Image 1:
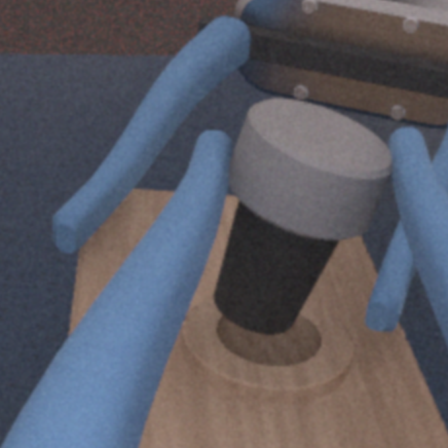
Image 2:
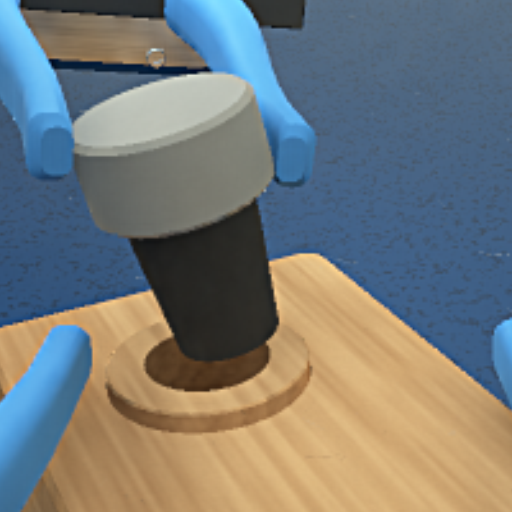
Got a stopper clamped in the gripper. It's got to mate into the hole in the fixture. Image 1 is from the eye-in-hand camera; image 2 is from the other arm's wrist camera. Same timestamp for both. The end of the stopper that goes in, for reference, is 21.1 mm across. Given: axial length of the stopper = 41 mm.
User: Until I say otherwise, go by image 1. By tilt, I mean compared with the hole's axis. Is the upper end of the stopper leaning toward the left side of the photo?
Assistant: No
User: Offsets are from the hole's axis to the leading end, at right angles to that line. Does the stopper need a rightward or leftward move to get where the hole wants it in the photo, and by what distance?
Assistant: Rightward, 4 mm
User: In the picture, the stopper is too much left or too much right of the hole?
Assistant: Too much left
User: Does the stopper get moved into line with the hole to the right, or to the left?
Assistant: right
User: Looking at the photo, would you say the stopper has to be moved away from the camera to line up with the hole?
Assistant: No
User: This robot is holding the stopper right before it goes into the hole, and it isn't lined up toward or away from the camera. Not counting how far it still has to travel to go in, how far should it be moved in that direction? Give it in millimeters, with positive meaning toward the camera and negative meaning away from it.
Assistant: +1 mm
